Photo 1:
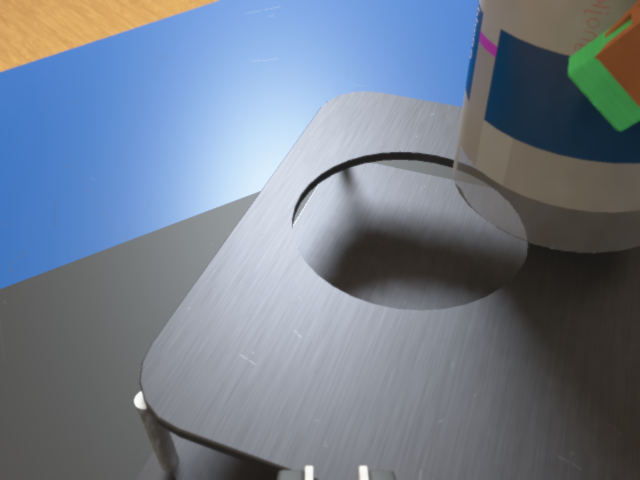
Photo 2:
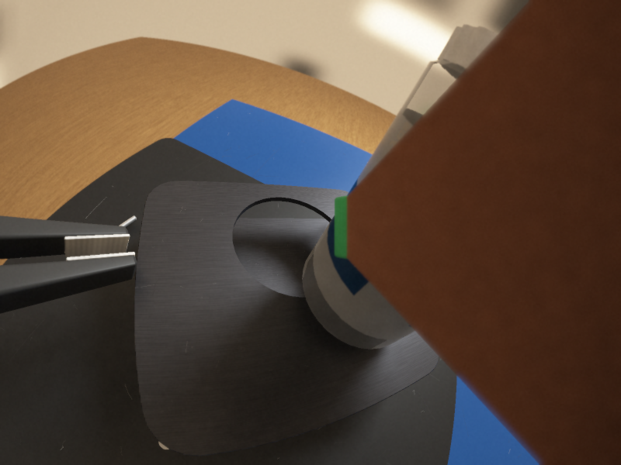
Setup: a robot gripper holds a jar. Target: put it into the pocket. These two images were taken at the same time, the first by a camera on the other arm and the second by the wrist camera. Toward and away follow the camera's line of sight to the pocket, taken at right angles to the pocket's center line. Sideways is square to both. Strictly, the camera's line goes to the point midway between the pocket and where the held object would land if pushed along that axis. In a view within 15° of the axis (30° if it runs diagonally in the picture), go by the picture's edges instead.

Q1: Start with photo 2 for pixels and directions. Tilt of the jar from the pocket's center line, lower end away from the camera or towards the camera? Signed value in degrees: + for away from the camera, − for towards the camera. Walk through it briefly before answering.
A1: If it were straight, the jar would be seen about 42° from end-on
It's seen about 44° from end-on
Its top leans 44 - 42 = 2° away from the camera, so its lower end points towards the camera
Final answer: -2

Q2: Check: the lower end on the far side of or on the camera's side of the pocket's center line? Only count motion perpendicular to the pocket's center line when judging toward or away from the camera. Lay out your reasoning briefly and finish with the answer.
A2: Photo 2: lower end at [359, 291], pocket at [294, 240]
Photo 1: lower end at [559, 185], pocket at [408, 220]
Let g be the gap along the axis, d the offset away from photo 2's camera, and s the offset to the right in photo 2
s ≈ 41.7 mm
In photo 2 it looks -8.4 mm out along the axis: 0.68 g + 0.72 d - 0.17 s = -8.4
In photo 1 it looks 40.8 mm across the axis (right is positive): -0.49 d + 0.87 s = 40.8
Solving: g = 7.8 mm, d = -9.2 mm
Final answer: Camera's side

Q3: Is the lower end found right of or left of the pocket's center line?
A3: Right

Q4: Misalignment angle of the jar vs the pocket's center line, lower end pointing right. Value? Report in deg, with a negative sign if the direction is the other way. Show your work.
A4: Lower end at [359, 291]
10 mm back along its center line: [370, 280]
If it were straight, that would be at [369, 281]
The difference has a component of 0.3 px right
At about 2.13 px/mm, that's 0.3 / 2.13 = 0.1 mm
Its top leans asin(0.1 / 10) = 1° that way, so its lower end points left
Final answer: -1
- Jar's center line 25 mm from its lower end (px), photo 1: [582, 107]
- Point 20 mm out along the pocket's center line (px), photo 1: [415, 163]
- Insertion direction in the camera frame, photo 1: [0.02, 0.73, 0.68]
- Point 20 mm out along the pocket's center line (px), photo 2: [307, 215]
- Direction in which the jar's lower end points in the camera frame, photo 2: [-0.38, 0.65, 0.66]
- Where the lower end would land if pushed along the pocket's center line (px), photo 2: [351, 298]
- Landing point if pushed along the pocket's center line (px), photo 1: [552, 206]
